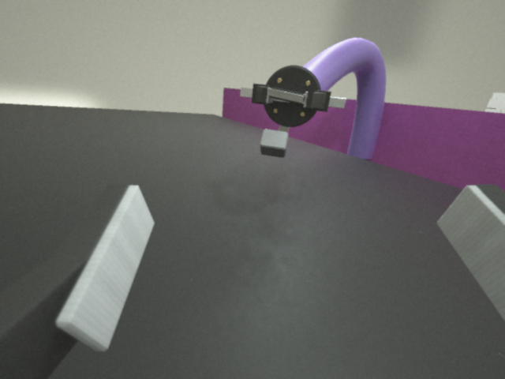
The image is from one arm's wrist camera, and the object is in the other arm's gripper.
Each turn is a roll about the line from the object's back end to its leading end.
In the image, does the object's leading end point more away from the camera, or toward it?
toward
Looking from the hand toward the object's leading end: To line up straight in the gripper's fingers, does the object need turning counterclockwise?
no
